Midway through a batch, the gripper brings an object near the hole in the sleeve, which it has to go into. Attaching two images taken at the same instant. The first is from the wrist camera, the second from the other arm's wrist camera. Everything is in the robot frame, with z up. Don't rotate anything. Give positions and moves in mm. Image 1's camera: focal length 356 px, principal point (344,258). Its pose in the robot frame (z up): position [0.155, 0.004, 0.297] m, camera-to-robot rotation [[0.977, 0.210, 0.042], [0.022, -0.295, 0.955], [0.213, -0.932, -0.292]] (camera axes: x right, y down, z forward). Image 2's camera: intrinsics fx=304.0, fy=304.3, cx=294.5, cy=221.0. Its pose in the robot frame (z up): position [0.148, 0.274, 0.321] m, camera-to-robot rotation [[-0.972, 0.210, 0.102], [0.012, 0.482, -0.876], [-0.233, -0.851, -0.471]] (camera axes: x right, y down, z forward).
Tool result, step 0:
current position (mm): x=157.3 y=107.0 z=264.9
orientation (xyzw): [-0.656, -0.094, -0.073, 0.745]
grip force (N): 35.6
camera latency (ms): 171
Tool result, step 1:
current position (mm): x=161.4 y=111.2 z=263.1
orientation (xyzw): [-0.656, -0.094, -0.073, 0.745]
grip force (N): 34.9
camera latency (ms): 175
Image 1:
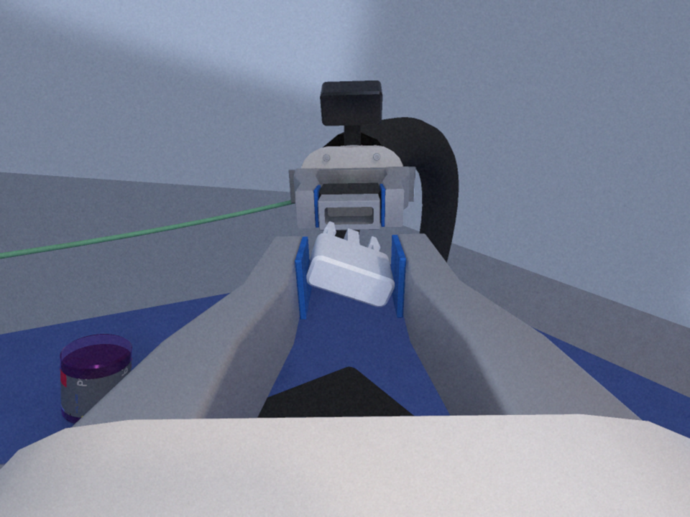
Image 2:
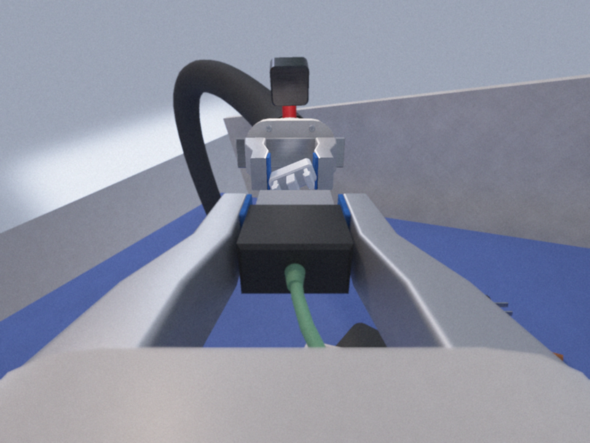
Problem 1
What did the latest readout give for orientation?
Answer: [-0.656, -0.094, -0.073, 0.745]

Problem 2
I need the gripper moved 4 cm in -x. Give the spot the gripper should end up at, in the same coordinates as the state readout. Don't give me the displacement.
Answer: x=121.4 y=111.2 z=263.1

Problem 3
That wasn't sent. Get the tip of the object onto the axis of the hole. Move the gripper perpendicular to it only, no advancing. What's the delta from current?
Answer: x=-1.4 y=-0.1 z=2.3

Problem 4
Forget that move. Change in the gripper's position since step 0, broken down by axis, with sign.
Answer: x=4.1 y=4.2 z=-1.8
